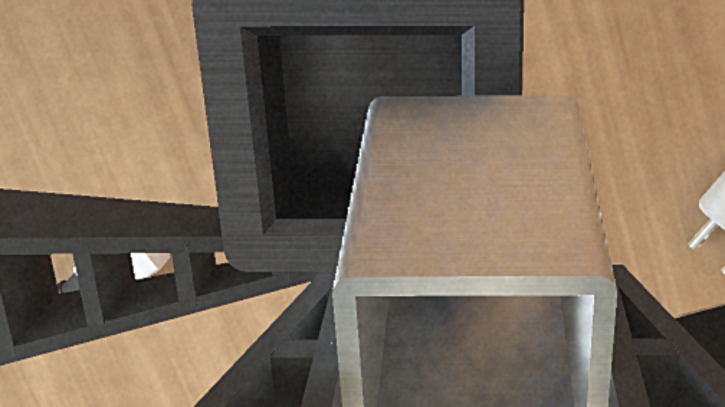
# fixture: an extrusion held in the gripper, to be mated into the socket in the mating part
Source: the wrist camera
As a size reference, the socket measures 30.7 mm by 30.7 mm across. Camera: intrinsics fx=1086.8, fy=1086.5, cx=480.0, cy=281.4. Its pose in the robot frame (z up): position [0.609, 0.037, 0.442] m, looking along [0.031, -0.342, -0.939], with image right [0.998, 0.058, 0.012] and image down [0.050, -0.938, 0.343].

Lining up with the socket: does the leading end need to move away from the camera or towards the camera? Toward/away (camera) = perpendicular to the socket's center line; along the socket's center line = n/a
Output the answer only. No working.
Towards
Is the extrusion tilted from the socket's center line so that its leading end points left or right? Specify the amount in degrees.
Left, 1°
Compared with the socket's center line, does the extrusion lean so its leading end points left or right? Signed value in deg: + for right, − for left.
-1
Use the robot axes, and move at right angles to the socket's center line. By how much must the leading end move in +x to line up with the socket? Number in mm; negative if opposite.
-17
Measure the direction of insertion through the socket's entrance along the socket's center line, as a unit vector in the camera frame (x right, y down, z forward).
[0.00, -0.49, 0.87]
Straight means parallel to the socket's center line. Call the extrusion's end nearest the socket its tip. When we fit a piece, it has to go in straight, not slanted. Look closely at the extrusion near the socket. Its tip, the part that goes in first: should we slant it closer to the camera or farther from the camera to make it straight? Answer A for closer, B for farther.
B
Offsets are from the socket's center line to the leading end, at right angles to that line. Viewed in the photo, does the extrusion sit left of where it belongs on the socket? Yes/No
No
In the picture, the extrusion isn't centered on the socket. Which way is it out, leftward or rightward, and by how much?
Rightward, 18 mm
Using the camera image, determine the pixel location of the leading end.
(474, 190)
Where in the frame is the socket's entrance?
(363, 136)
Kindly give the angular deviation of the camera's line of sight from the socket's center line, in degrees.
22°
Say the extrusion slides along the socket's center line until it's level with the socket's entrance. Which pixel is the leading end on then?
(474, 161)
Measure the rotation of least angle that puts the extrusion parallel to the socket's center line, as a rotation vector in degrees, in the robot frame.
[-3, 0, 0]
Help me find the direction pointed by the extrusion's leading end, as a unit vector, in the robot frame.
[-0.01, 0.22, -0.98]
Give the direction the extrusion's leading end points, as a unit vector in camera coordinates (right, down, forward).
[-0.01, -0.54, 0.84]
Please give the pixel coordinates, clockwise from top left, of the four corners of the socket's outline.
(254, 39), (461, 39), (463, 224), (274, 224)
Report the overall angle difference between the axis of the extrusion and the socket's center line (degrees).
3°
